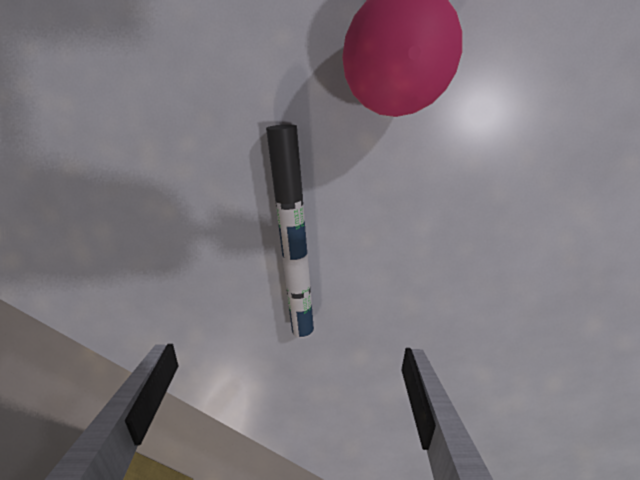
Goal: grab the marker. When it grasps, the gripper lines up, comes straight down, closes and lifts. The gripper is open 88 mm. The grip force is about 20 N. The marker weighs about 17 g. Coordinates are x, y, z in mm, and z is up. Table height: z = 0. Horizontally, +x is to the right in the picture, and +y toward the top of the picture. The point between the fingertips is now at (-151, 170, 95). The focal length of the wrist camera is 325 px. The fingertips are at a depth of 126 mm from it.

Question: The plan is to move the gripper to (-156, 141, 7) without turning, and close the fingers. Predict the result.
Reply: It's held firmly, and lifts cleanly.
